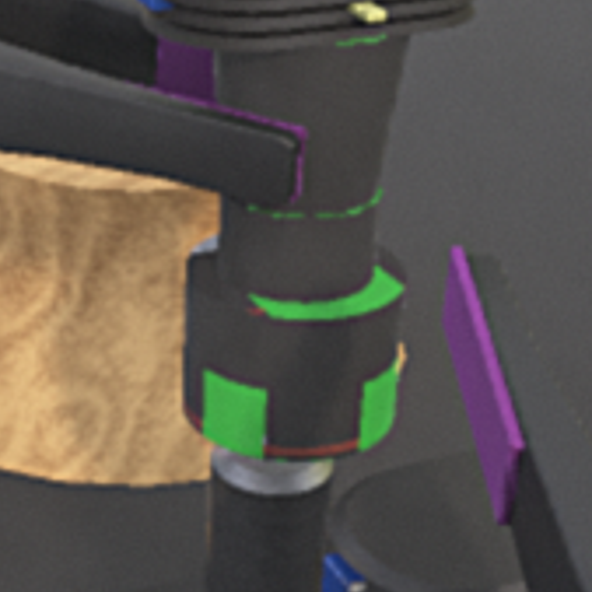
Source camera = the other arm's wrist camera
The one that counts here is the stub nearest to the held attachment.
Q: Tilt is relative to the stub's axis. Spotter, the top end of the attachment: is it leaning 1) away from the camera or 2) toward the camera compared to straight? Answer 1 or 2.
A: 1
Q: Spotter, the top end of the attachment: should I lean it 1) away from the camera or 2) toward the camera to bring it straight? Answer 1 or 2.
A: 2
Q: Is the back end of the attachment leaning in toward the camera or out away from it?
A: away
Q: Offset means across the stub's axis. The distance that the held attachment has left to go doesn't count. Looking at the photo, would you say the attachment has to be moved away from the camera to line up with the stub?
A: Yes
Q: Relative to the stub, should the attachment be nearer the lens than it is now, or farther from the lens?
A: Farther
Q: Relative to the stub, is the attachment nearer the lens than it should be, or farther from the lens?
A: Nearer
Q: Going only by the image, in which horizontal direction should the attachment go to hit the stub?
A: Leftward
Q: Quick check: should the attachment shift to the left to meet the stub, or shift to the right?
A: It should shift to the left.
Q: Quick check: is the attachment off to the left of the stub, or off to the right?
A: It's off to the right.
